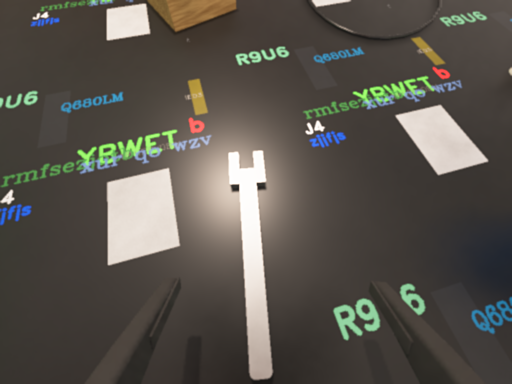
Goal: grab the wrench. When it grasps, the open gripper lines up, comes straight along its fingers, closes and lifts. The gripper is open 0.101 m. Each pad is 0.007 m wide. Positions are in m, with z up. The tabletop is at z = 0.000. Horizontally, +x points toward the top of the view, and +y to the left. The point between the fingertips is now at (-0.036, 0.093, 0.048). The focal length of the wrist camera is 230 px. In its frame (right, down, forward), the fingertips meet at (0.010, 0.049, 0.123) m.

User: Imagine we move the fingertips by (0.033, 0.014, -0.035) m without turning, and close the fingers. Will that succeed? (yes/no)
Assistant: no

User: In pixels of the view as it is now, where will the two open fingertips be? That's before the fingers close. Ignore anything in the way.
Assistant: (182, 237) and (319, 240)

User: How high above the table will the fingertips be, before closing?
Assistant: 0.013 m

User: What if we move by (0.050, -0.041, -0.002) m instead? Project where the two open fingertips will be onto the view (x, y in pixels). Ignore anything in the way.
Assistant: (256, 199) and (414, 201)

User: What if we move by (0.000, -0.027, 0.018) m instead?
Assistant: (228, 279) and (446, 283)
